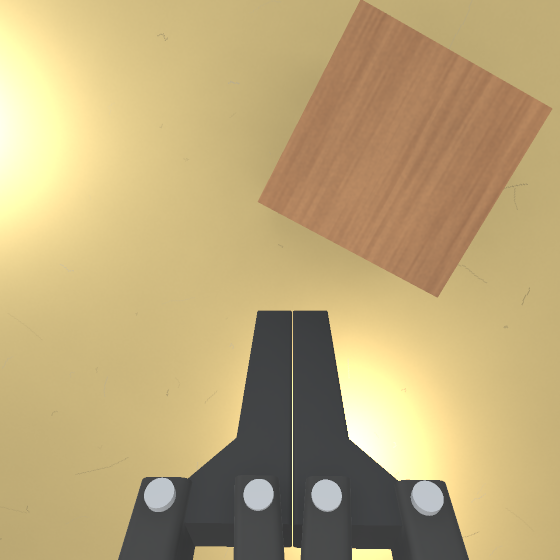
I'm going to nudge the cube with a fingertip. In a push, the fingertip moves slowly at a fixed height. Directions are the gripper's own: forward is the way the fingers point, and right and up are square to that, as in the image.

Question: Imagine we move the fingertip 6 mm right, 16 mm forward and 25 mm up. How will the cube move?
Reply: It slides, and turns clockwise by about 15° (seen from above).

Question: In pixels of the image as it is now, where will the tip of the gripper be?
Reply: (321, 191)

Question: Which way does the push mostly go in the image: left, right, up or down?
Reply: up
